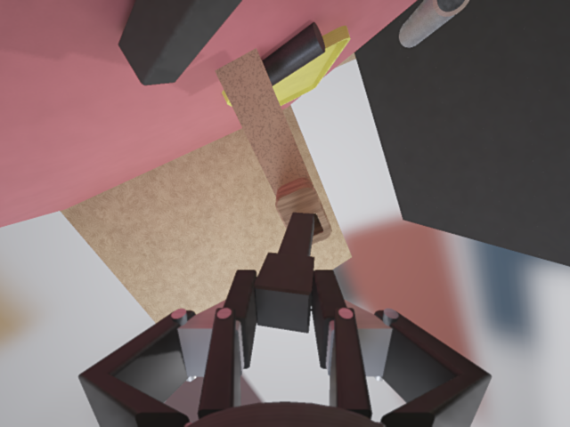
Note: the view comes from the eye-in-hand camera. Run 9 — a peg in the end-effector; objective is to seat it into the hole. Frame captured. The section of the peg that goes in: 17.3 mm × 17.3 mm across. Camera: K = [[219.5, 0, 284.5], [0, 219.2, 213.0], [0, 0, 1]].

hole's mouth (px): (309, 226)
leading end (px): (302, 222)
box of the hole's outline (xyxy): [295, 212, 324, 239]
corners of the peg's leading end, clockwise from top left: (292, 212), (314, 213), (313, 233), (291, 231)
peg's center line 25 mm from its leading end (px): (299, 239)
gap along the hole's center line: 4.1 mm
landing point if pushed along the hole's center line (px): (302, 220)
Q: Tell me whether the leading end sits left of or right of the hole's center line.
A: left
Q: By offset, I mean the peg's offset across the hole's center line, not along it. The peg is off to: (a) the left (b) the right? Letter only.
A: a
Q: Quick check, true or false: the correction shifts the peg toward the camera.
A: False
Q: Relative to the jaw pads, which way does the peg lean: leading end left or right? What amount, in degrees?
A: 10 deg right
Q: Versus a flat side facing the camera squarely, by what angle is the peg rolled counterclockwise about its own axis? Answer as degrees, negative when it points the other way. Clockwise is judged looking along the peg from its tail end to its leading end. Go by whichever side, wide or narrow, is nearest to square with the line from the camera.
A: 10
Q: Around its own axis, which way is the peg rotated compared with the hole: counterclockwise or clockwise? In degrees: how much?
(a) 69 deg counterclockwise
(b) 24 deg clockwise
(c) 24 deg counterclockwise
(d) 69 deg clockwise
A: b
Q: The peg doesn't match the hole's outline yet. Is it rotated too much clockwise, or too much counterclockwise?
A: It's rotated too much clockwise.
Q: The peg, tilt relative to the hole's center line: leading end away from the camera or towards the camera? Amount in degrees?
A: 2 deg towards
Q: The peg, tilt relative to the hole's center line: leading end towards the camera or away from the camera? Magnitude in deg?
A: 2 deg towards
